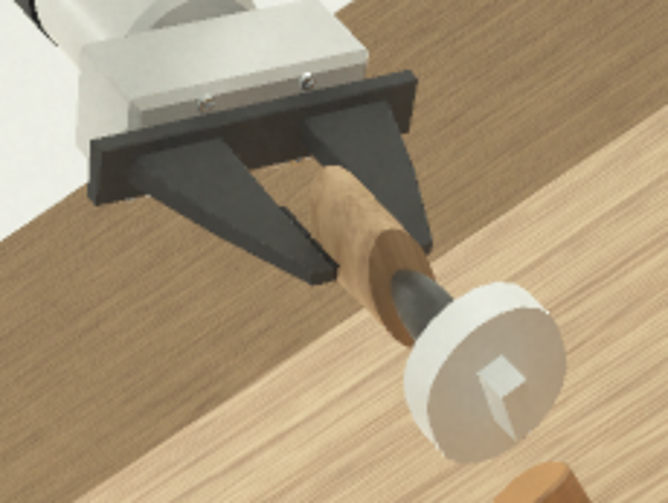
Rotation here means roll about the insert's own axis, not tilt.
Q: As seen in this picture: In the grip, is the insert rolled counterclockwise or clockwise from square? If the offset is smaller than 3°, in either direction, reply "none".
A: counterclockwise
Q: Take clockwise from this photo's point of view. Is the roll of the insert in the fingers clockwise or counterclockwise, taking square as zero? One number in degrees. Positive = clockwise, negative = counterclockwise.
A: -27.1
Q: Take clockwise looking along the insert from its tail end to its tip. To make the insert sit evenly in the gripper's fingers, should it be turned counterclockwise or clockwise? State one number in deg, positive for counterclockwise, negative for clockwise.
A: 27.1
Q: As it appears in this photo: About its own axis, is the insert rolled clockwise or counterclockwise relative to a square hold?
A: counterclockwise
